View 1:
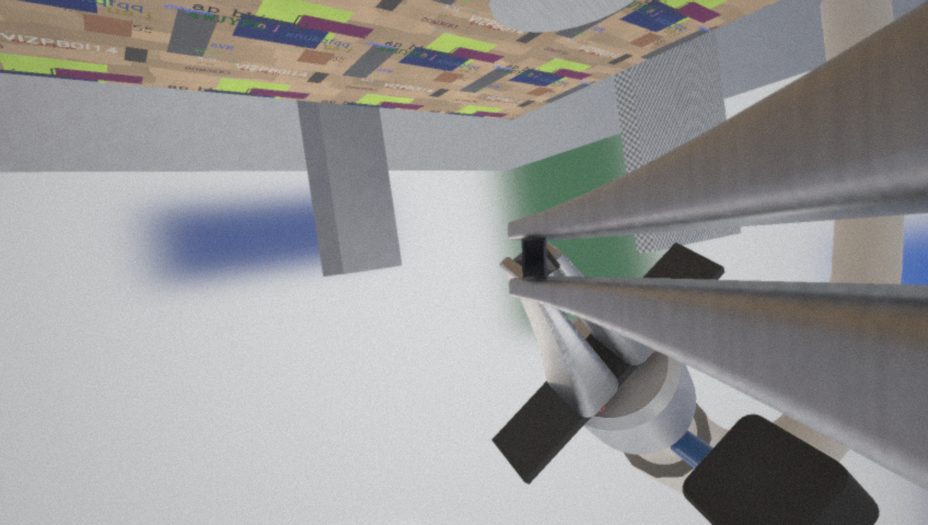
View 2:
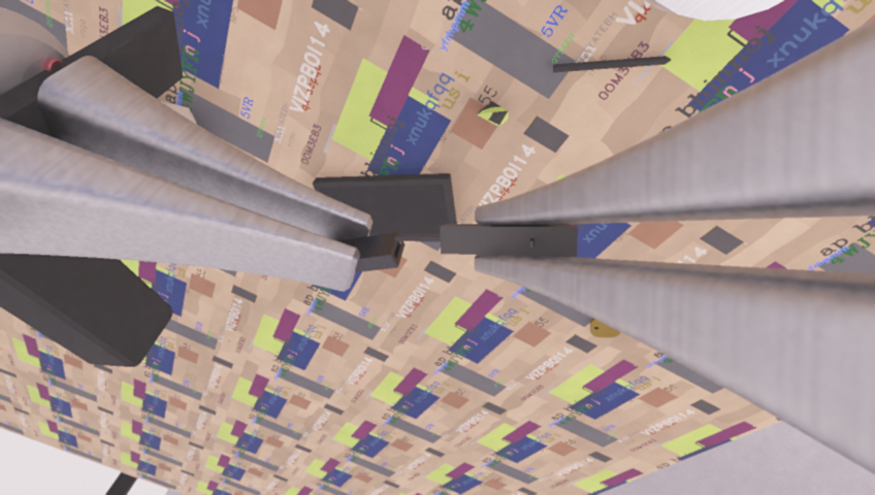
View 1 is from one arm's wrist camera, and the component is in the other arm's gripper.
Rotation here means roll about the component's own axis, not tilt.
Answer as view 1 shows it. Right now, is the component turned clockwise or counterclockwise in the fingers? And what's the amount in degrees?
7° clockwise

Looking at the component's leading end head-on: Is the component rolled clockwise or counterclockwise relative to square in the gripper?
clockwise
